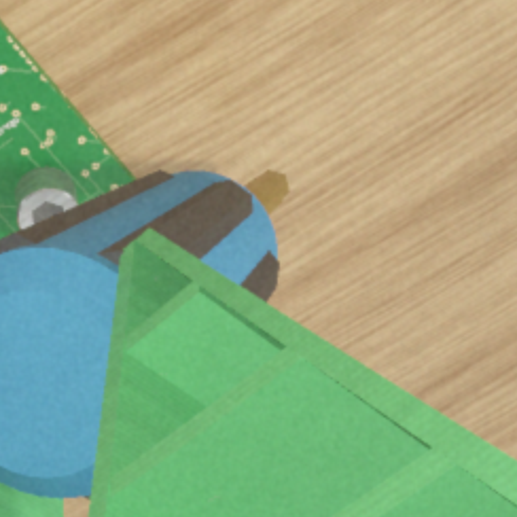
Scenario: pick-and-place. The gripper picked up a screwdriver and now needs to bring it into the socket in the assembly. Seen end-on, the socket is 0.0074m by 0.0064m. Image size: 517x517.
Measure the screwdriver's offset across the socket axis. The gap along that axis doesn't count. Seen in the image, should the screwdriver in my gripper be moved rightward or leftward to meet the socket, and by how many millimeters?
Leftward, 44.0 mm
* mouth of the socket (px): (48, 217)
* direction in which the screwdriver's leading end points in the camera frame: [0.29, -0.05, 0.96]
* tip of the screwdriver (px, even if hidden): (273, 186)
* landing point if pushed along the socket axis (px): (268, 175)
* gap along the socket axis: 4.4 mm
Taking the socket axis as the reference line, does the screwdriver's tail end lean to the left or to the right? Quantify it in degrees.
15 degrees left
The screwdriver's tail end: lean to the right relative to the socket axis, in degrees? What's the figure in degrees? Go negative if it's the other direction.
-15
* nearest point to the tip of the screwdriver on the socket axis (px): (49, 228)
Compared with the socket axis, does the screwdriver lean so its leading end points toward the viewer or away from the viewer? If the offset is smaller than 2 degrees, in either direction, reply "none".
away
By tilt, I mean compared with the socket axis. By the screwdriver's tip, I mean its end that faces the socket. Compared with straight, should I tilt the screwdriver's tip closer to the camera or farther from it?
Closer to the camera.
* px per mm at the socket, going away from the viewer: 4.4
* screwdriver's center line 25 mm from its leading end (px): (253, 203)
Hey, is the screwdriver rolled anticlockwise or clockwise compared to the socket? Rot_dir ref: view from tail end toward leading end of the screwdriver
anticlockwise
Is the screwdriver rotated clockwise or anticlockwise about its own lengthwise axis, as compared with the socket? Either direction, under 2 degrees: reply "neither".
anticlockwise
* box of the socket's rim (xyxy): [31, 201, 65, 232]
